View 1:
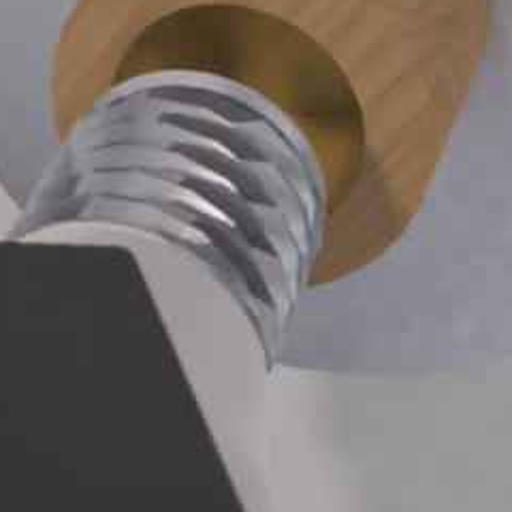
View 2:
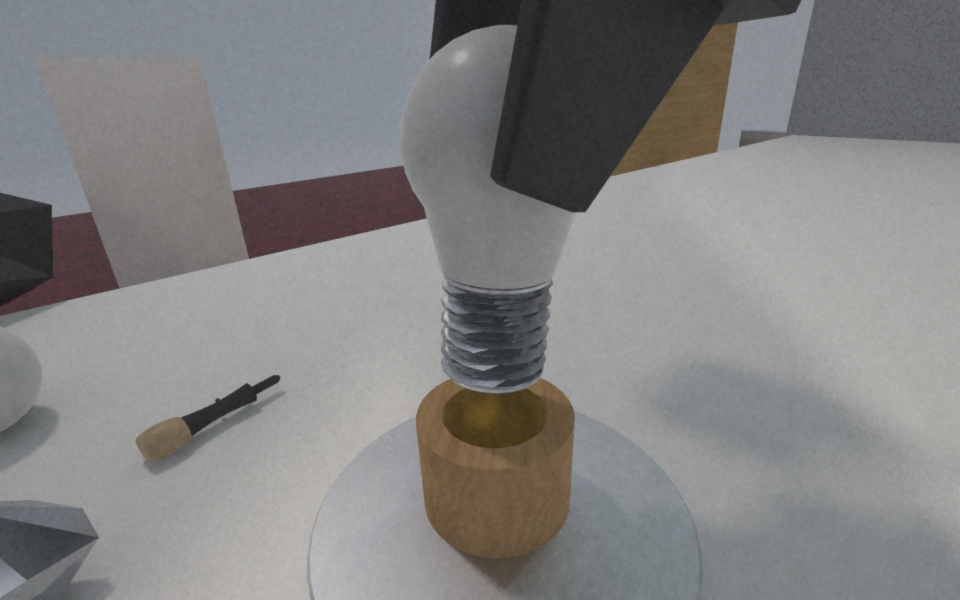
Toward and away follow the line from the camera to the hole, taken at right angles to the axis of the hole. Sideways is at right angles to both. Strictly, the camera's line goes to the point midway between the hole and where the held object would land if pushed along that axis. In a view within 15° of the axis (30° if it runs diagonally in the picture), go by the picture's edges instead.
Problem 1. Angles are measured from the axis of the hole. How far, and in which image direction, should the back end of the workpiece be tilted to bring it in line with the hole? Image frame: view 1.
4° to the left
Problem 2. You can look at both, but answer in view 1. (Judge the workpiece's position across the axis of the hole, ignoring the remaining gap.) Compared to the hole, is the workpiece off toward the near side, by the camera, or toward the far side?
Toward the near side, 1.3 mm.
